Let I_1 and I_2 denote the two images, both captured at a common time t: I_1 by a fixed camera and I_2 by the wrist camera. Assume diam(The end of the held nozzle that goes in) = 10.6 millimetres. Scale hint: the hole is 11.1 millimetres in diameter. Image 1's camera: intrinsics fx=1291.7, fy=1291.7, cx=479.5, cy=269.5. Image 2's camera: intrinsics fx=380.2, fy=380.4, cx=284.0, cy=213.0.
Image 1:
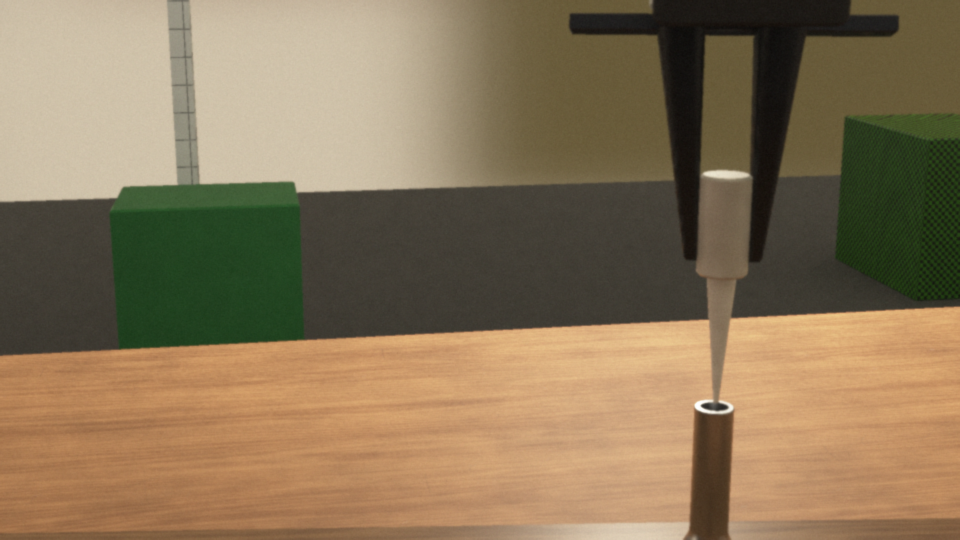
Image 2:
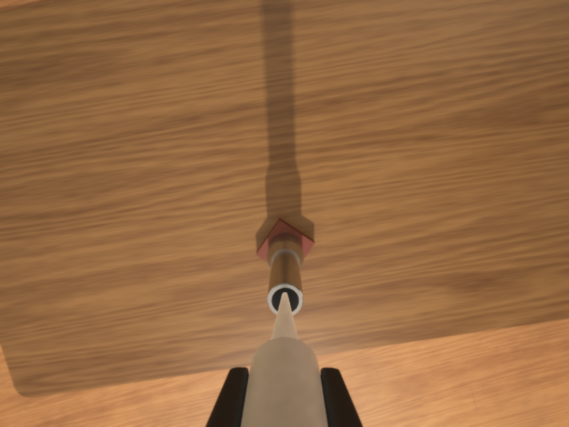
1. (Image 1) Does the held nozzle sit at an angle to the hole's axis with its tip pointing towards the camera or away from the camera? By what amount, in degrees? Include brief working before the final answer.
Tip at (715, 401)
50 mm back along its center line: (721, 269)
If it were straight, that would be at (721, 269)
The difference has a component of 0.0 px towards the camera
At about 0.66 px/mm, that's 0.0 / 0.66 = 0.0 mm
Its back end leans asin(0.0 / 50) = 0° that way
=> 0°

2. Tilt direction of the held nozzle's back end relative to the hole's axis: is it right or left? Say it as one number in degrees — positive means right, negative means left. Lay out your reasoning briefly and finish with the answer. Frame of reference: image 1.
Tip at (715, 401)
50 mm back along its center line: (721, 269)
If it were straight, that would be at (721, 269)
The difference has a component of 0.0 px left
At about 2.86 px/mm, that's 0.0 / 2.86 = 0.0 mm
Its back end leans asin(0.0 / 50) = 0° that way
=> 0

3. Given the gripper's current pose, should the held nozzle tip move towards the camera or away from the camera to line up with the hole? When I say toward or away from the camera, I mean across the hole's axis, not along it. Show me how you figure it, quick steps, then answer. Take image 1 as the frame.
Image 1: tip at (715, 401), hole at (714, 406)
Image 2: tip at (284, 294), hole at (285, 300)
Let g be the gap along the axis, d the offset away from image 1's camera, and s the offset to the right in image 1
s ≈ 0.4 mm
In image 1 it looks 1.7 mm out along the axis: 0.94 g + 0.34 d = 1.7
In image 2 it looks -2.2 mm out along the axis: 0.4 g + 0.91 d - 0.06 s = -2.2
Solving: g = 3.2 mm, d = -3.8 mm
=> away
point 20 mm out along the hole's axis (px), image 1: (716, 354)
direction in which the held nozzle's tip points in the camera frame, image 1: [0.00, 0.97, 0.24]
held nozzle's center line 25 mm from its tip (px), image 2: (284, 325)
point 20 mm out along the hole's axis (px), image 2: (285, 324)
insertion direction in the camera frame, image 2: [0.00, -0.19, 0.98]
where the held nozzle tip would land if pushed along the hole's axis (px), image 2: (284, 291)
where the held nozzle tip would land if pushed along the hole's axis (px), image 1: (715, 410)
